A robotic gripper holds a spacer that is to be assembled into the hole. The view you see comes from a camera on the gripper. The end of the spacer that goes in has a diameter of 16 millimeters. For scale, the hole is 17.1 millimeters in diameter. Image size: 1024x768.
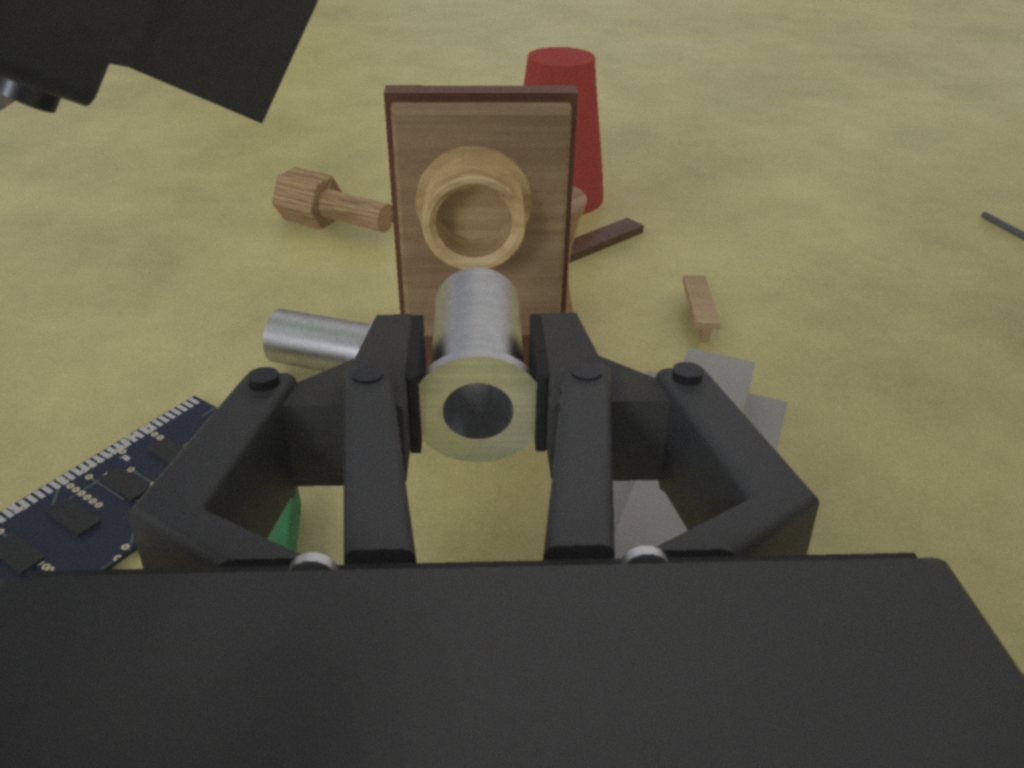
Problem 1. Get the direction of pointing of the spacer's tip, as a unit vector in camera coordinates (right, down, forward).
[-0.04, -0.59, 0.81]
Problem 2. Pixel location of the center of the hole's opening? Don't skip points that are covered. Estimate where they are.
(474,226)
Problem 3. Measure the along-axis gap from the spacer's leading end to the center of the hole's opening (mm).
33 mm
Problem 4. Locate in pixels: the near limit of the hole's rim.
(473,189)
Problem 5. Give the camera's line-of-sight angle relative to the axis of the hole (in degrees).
25.9°
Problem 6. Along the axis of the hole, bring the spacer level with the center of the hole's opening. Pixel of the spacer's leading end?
(476,226)
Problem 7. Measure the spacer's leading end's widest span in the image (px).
83 px
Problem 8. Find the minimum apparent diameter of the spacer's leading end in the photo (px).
71 px
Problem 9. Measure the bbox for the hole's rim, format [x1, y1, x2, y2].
[435, 190, 512, 260]
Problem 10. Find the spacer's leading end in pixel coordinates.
(477,304)
